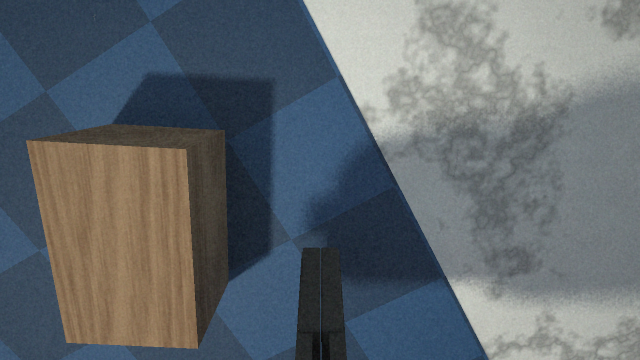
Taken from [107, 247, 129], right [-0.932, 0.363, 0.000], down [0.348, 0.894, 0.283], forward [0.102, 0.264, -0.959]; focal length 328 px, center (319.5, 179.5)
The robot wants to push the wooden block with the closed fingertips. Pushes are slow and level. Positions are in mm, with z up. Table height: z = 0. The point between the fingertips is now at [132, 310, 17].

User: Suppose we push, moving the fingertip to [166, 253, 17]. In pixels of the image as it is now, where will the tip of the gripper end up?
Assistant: [170, 162]

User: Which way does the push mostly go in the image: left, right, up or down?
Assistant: left

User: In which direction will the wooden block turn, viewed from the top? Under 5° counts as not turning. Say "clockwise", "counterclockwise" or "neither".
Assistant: counterclockwise

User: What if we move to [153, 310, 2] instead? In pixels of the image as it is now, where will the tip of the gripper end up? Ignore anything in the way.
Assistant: [274, 264]

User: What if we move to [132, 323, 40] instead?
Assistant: [334, 334]

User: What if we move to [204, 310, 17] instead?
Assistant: [156, 323]

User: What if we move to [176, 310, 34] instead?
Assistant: [203, 332]
